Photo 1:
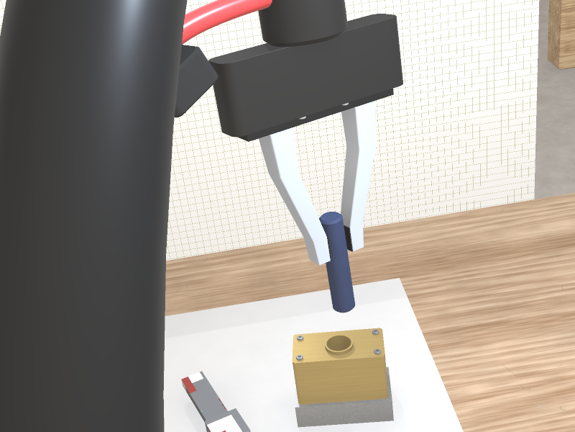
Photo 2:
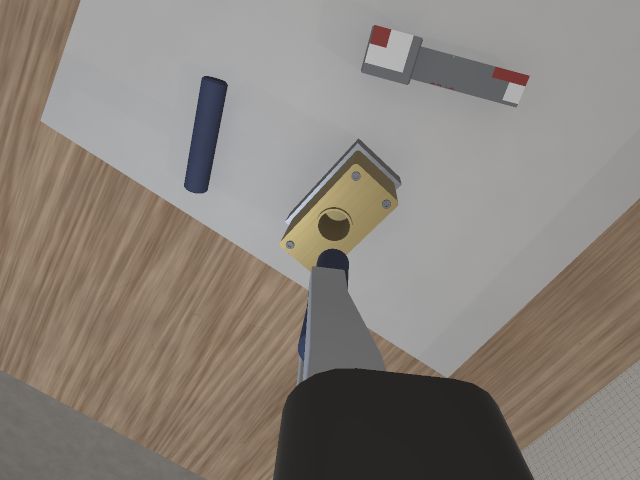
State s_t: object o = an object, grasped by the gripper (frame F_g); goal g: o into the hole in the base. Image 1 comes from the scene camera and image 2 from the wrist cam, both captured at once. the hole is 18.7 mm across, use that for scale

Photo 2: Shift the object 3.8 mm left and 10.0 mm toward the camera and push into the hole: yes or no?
Yes. It's already straight, so go ahead.
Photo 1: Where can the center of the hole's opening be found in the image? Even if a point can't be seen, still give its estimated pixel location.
(338, 343)
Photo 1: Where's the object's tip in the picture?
(344, 307)
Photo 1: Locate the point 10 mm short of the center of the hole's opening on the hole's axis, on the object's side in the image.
(337, 332)
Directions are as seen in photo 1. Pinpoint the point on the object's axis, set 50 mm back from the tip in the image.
(335, 250)
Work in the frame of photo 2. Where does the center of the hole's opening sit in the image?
(333, 226)
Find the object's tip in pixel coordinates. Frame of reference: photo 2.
(333, 262)
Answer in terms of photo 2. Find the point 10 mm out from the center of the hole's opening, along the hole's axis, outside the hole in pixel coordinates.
(332, 232)
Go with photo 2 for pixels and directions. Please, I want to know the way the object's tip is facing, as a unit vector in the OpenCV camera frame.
[0.08, -0.36, 0.93]
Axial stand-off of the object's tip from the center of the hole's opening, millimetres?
26.6 mm
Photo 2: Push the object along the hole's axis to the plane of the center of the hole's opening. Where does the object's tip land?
(336, 242)
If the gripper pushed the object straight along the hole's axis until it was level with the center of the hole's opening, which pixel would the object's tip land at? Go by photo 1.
(347, 335)
